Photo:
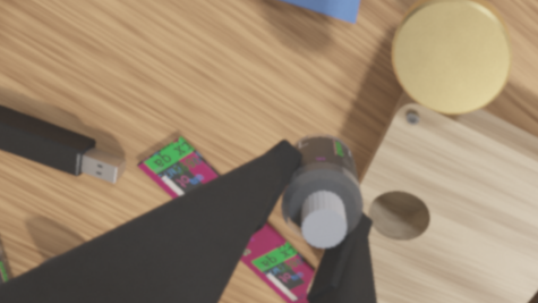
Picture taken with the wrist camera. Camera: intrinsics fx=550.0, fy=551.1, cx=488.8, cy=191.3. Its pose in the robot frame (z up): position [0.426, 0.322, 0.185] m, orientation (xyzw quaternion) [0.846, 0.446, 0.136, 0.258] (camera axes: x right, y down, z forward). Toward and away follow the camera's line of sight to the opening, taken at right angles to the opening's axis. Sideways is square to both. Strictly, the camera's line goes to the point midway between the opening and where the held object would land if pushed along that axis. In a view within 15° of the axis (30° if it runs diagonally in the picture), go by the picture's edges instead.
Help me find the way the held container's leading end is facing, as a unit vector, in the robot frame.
[0.00, -0.35, -0.94]
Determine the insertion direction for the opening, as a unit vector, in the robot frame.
[0.00, 0.00, -1.00]
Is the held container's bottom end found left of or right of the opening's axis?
Left
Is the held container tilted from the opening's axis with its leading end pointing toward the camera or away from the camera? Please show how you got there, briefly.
If it were straight, the held container would be seen about 35° from end-on
It's seen about 18° from end-on
Its tail end leans 35 - 18 = 17° toward the camera, so its leading end points away from the camera
Final answer: Away
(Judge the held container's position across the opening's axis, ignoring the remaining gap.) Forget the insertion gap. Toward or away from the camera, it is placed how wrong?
Too much toward the camera
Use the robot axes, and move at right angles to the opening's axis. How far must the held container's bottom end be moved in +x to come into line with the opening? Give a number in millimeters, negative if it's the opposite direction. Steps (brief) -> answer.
Move right ≈ 31.3 mm, along [0.84, 0.55, 0.00]
Move away from the camera ≈ 19.8 mm, along [0.55, -0.84, 0.00]
x: 31.3 × 0.84 + 19.8 × 0.55 = 37.2 mm
Final answer: 37.2
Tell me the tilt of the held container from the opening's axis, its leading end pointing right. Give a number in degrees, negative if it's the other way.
-11
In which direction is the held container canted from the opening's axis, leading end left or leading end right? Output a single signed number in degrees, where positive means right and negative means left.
-11
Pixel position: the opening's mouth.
(399, 216)
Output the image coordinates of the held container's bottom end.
(320, 162)
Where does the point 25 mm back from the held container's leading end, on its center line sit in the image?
(322, 190)
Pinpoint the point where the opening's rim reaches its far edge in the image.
(390, 239)
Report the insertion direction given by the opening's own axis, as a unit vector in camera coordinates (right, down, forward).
[0.00, -0.56, 0.83]
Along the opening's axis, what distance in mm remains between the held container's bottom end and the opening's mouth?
11.6 mm
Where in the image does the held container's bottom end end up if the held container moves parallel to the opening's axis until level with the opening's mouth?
(328, 145)
